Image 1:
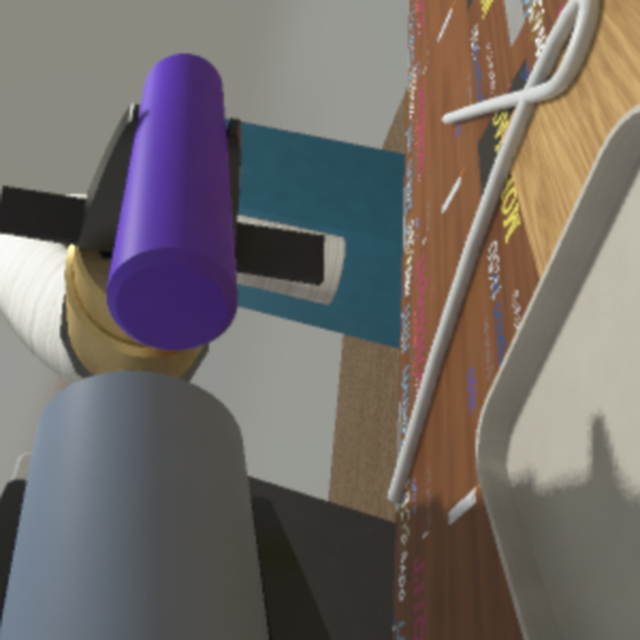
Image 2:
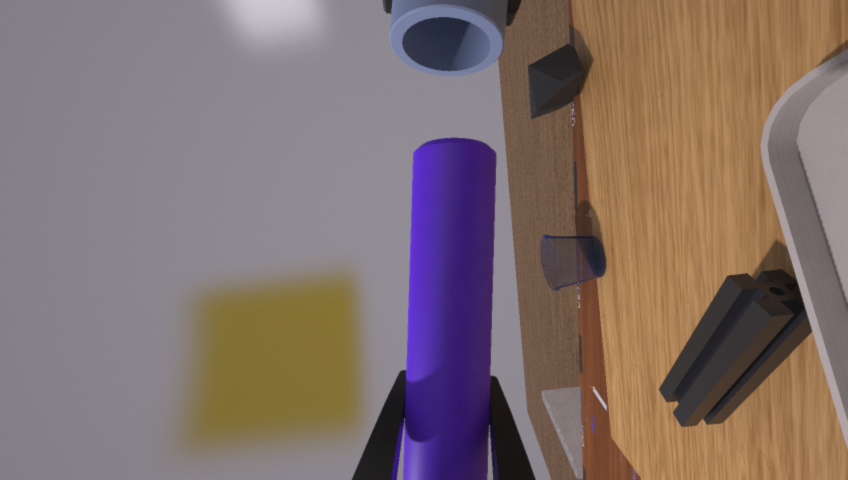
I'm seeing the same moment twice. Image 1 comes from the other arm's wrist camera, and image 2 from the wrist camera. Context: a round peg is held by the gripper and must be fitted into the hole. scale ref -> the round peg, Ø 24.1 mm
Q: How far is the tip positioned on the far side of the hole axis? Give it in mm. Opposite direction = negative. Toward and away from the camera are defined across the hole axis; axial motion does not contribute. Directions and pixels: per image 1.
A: -5
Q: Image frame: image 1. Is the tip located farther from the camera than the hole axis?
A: No
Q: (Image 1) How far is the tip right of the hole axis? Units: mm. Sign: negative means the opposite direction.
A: 5
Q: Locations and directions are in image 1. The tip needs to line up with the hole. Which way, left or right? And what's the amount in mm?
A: 5 mm left
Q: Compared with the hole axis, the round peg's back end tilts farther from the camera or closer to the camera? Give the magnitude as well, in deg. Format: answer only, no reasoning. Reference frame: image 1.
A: 0 deg
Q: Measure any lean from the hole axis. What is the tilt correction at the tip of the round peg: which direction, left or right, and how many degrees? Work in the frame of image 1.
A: Right, 3°
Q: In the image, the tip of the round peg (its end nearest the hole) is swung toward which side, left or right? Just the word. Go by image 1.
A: left
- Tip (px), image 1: [170, 308]
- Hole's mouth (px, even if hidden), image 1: [138, 443]
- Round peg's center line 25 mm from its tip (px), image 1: [175, 232]
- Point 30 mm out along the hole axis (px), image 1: [141, 313]
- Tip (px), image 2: [454, 149]
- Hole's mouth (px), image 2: [445, 47]
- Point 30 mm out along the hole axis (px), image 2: [436, 155]
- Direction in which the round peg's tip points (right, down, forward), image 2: [0.03, -1.00, 0.01]
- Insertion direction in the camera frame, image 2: [0.09, -1.00, 0.01]
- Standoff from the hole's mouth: 26 mm
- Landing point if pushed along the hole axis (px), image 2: [462, 59]
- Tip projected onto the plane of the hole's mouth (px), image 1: [173, 424]
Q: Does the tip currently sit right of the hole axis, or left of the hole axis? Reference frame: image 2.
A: Right
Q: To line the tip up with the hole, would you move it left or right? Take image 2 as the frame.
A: Left
